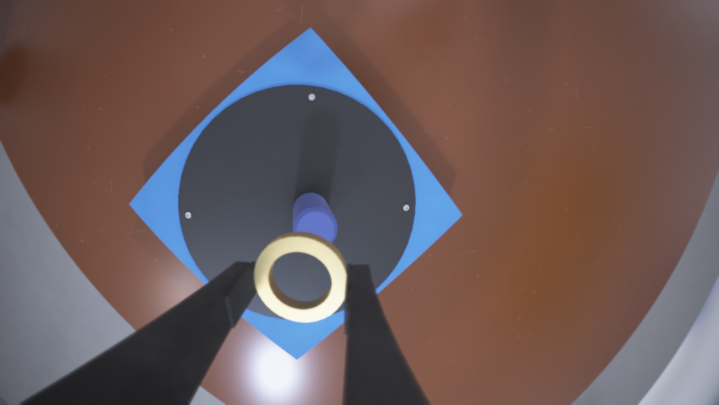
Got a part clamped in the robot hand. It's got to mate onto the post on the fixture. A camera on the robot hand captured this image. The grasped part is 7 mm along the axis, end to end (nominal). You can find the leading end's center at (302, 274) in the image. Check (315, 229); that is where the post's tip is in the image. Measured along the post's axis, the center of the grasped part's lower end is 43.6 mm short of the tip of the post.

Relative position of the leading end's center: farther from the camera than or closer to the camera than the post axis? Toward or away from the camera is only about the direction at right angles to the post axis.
Farther
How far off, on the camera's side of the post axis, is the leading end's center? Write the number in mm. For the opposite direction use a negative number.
-4
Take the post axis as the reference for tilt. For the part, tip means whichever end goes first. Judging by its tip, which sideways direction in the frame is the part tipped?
Right
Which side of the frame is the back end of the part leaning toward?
Left
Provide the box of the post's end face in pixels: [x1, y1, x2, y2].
[297, 211, 334, 247]
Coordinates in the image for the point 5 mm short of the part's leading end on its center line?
(300, 280)
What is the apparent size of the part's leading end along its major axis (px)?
90
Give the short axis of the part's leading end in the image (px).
79
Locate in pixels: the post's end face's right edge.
(333, 226)
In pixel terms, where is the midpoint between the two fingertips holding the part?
(301, 277)
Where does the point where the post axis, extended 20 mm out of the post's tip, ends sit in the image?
(318, 241)
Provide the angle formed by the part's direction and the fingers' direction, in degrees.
0
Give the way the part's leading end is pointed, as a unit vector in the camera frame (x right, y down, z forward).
[0.00, -0.20, 0.98]
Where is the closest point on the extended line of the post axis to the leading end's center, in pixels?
(324, 260)
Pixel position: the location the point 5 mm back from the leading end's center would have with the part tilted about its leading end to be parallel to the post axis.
(303, 279)
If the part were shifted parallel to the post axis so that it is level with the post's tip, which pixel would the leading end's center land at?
(299, 240)
